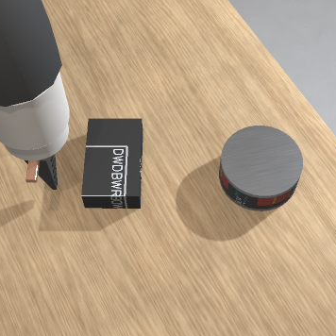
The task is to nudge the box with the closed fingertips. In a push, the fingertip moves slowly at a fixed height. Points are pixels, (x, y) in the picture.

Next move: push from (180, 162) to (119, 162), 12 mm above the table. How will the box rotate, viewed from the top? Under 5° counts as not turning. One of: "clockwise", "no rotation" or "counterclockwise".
no rotation
